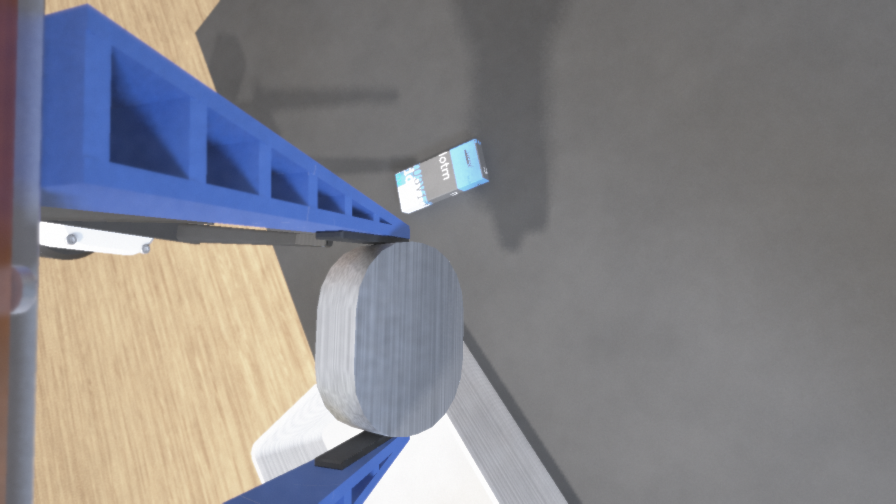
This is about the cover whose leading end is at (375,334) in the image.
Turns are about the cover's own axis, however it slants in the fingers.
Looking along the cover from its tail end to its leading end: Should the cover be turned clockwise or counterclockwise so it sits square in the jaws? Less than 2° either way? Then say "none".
counterclockwise

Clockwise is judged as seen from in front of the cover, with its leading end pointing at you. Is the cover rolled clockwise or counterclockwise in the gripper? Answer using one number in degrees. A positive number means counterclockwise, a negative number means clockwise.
4

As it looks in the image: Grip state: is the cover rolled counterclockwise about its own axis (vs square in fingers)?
no
